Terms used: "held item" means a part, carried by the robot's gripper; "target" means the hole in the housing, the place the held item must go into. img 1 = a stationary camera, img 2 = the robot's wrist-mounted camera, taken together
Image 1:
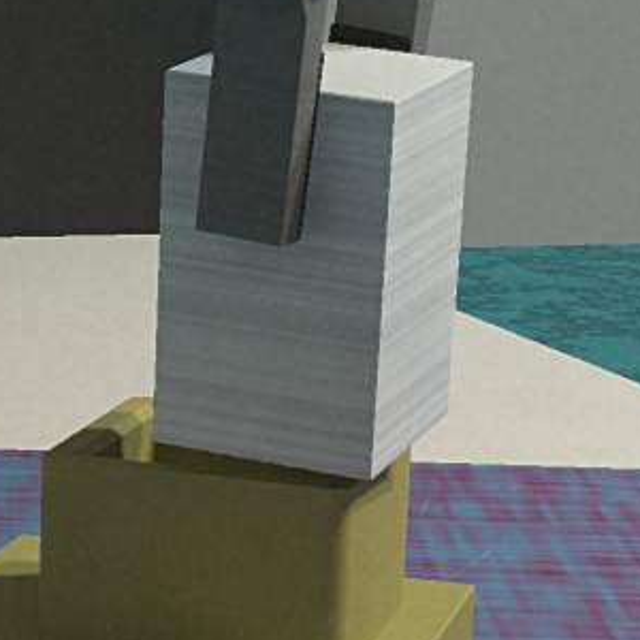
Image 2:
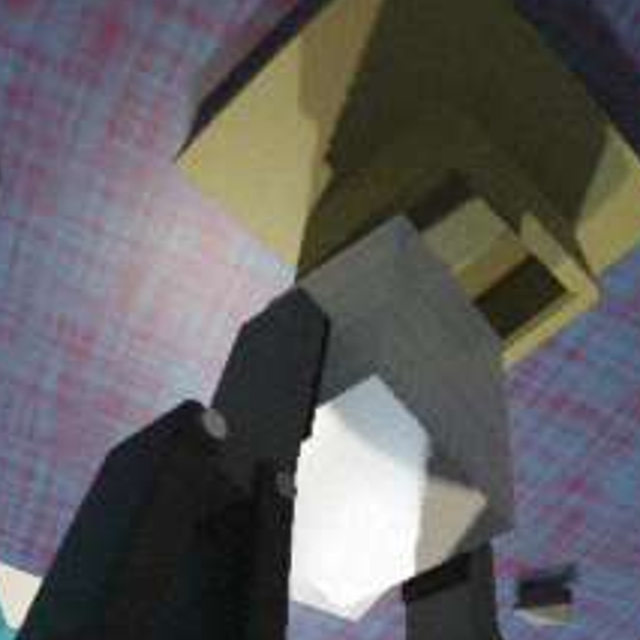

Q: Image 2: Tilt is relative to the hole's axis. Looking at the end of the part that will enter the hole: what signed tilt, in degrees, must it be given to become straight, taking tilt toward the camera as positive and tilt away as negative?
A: 3°
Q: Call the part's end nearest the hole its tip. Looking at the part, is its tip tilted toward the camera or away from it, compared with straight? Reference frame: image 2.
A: away
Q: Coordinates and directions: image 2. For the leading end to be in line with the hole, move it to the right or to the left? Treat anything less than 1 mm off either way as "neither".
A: right
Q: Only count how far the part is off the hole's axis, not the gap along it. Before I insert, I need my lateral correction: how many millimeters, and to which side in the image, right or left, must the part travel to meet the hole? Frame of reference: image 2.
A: 18 mm, right
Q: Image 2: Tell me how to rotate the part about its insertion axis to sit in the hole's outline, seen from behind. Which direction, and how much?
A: Counterclockwise, 7 degrees
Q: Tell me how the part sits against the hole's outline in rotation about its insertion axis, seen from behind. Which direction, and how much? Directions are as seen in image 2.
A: Clockwise, 7 degrees
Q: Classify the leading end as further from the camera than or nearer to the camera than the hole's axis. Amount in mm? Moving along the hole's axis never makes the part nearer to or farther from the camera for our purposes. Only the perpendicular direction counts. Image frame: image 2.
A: further, 4 mm
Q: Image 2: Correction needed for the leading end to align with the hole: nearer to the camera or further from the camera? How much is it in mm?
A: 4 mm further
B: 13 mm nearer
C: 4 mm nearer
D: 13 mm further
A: C
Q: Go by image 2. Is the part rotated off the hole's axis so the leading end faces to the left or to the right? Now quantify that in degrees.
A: right, 5°
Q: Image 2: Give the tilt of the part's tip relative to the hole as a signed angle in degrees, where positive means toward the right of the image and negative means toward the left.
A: +5°
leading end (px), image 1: (303, 428)
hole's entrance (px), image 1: (234, 439)
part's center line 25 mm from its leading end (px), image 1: (310, 306)
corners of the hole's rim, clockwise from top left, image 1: (83, 452), (155, 404), (375, 427), (320, 478)
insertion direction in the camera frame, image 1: [-0.06, 0.97, 0.26]
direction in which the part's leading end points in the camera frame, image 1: [-0.07, 0.94, 0.35]
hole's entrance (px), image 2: (448, 291)
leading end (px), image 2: (384, 320)
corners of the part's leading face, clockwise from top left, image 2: (267, 301), (402, 210), (501, 339), (369, 414)
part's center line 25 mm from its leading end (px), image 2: (376, 372)
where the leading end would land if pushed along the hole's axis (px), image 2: (384, 309)
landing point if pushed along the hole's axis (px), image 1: (302, 456)
